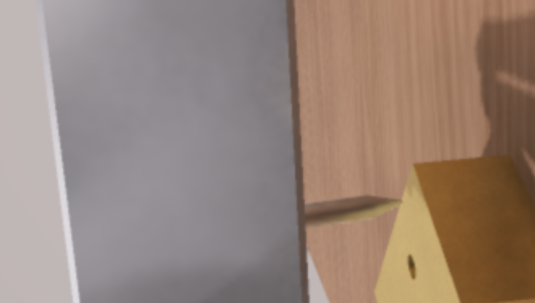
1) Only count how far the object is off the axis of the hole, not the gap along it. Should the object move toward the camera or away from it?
away
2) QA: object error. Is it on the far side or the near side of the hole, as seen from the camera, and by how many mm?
Near side, 7 mm
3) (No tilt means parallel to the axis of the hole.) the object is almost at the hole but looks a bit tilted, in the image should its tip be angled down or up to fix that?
its tip should be angled down.
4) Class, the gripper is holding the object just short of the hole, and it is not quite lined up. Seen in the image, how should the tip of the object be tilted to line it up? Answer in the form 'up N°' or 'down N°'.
down 3°
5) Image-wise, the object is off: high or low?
High
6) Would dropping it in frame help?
Yes
